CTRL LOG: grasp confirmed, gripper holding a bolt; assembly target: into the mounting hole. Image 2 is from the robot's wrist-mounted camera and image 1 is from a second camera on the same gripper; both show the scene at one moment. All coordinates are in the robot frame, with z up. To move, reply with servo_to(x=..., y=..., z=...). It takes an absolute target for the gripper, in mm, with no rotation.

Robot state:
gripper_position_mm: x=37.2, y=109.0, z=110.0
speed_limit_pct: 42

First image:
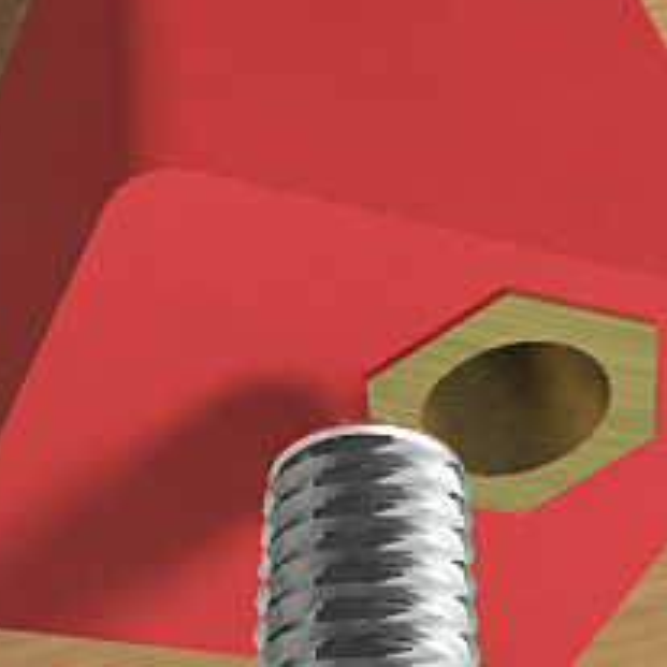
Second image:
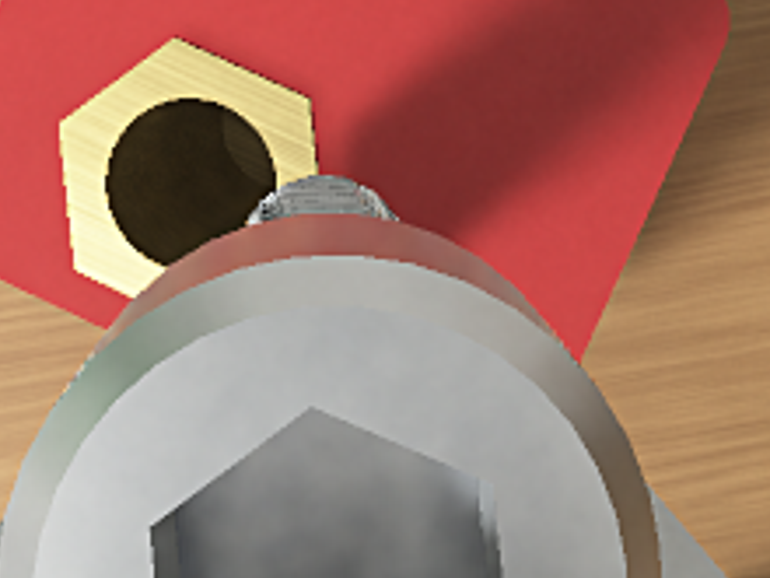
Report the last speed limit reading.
42%
